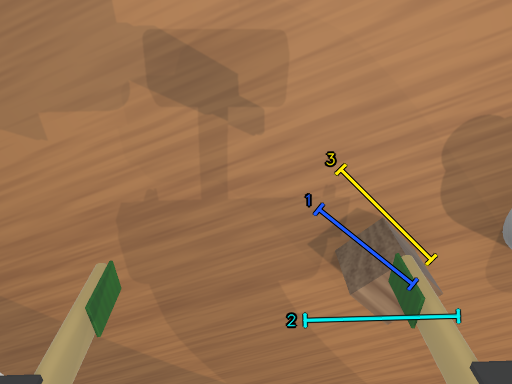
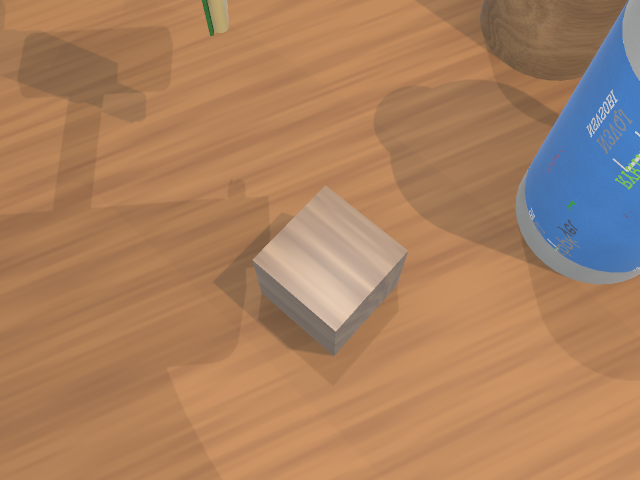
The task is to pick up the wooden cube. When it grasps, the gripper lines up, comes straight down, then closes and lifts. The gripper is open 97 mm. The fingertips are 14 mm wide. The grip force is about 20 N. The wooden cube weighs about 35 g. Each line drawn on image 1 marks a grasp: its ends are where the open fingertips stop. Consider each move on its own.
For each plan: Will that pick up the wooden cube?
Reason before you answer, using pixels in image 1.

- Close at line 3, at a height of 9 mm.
Open fingertips: (340, 169) and (431, 259)
Way in: clear.
The fingers overlap it by 30 mm from their tips.
They meet a corner or a slope.
That's too steep for friction to hold.
Answer: No.

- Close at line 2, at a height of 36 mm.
Open fingertips: (305, 320) and (458, 316)
Way in: clear.
The fingers overlap it by 3 mm from their tips.
They meet a corner or a slope.
That's too steep for friction to hold.
Answer: No.
